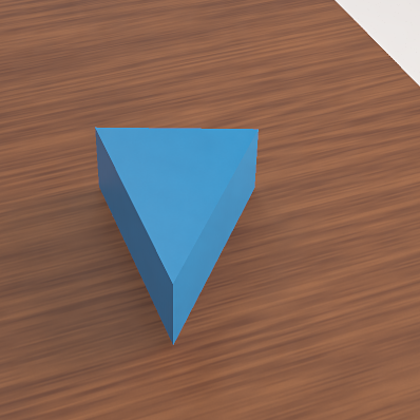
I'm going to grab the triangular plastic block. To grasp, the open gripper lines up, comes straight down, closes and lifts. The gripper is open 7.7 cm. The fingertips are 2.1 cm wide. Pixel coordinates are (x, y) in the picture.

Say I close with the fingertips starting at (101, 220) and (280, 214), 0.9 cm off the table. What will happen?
It's held firmly, and lifts cleanly.
